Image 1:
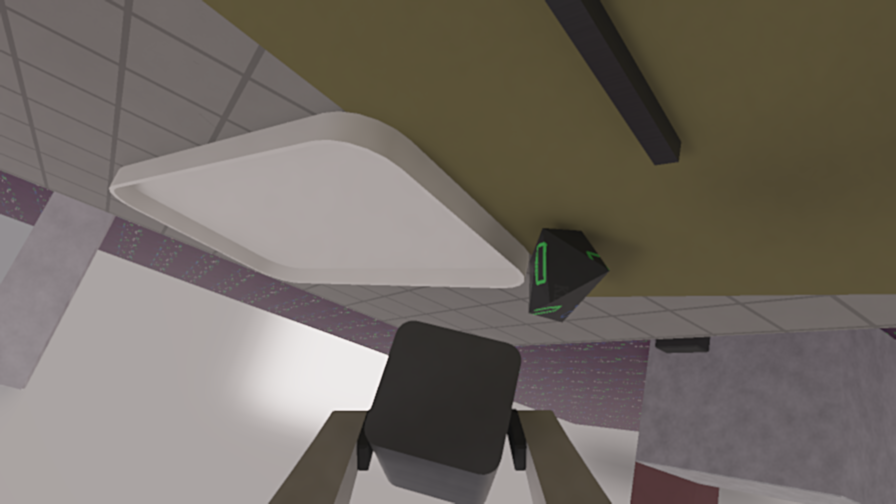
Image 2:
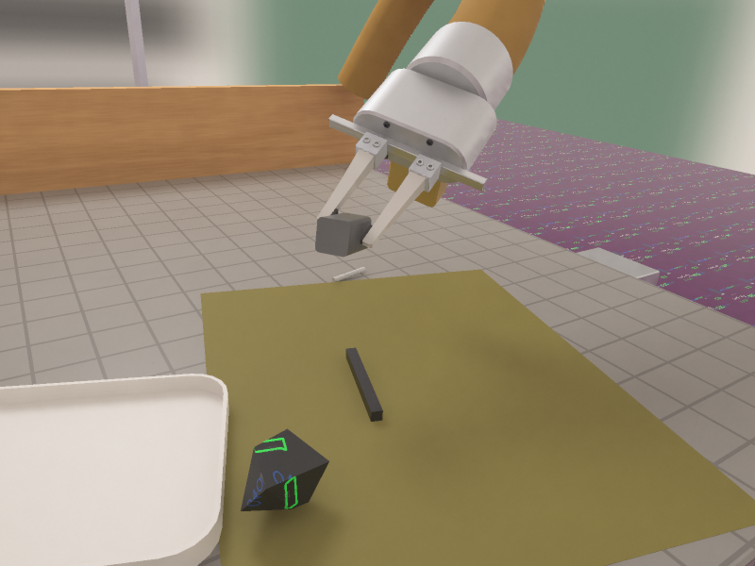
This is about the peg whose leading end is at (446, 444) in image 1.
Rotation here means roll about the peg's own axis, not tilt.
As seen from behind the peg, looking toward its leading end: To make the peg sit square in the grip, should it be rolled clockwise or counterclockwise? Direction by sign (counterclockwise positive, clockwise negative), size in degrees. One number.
+15
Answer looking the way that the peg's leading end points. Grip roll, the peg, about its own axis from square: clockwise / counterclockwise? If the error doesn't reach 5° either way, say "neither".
Clockwise
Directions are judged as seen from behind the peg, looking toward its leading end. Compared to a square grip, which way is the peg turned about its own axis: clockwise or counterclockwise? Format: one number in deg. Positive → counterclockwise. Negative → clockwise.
-15
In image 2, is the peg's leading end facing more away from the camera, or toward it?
Toward
